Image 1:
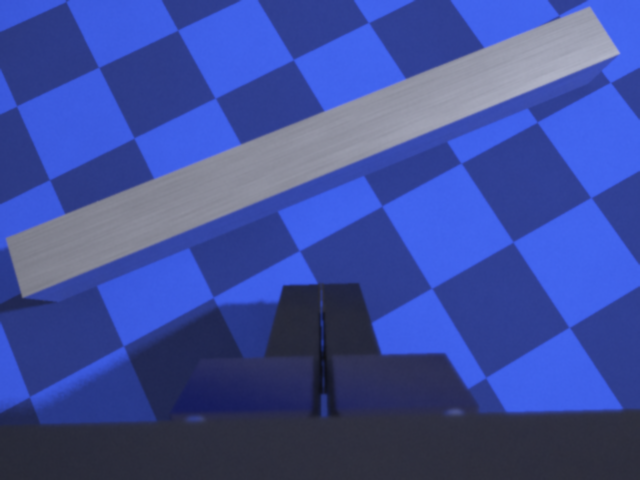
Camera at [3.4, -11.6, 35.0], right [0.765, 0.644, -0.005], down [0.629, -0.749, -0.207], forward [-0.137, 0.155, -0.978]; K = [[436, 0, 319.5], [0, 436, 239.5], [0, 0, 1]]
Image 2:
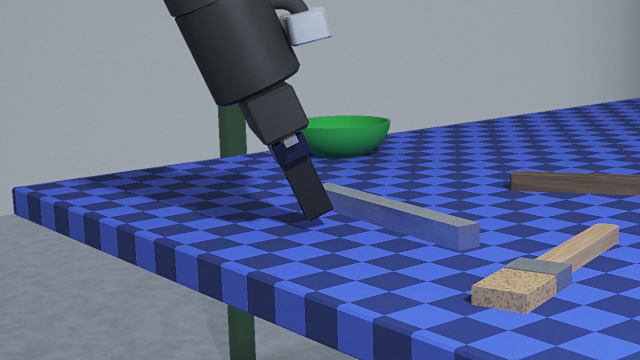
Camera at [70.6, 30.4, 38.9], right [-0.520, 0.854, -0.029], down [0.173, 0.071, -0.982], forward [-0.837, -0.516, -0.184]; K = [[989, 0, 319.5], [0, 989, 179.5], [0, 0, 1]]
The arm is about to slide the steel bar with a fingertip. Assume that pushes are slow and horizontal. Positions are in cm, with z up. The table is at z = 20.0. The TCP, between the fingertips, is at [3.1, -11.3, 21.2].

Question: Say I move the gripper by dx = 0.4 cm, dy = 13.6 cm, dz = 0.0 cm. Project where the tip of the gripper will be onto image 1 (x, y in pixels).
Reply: [574, 30]

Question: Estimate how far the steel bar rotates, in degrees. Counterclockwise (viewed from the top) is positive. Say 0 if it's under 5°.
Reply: 11

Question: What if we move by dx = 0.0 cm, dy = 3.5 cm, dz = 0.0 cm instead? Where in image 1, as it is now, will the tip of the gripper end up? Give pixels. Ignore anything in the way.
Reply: [391, 234]
